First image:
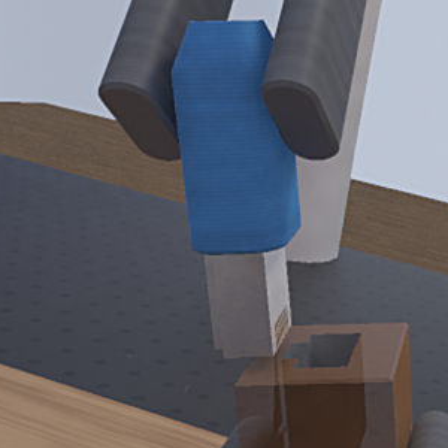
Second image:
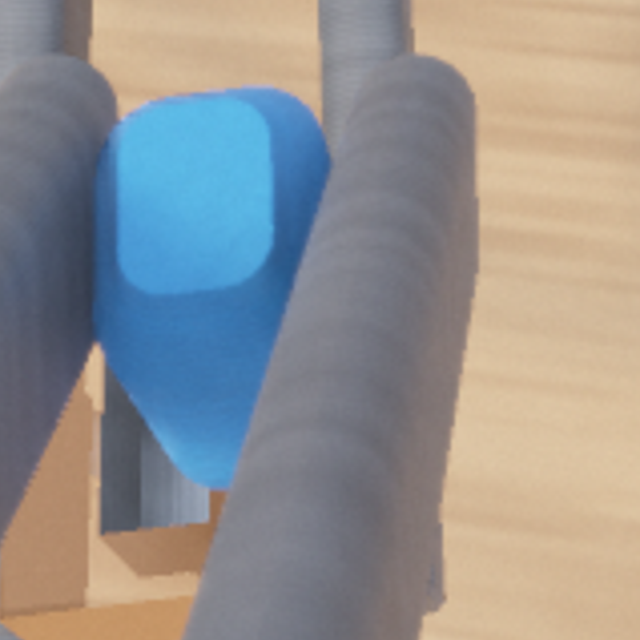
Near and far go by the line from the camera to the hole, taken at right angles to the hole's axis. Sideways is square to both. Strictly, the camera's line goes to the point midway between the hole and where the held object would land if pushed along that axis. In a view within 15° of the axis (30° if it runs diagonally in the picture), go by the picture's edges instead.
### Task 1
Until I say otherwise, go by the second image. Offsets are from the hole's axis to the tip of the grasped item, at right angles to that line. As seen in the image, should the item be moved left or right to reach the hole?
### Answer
Left
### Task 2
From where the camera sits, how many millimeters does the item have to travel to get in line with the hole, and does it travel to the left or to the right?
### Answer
8.2 mm, to the left
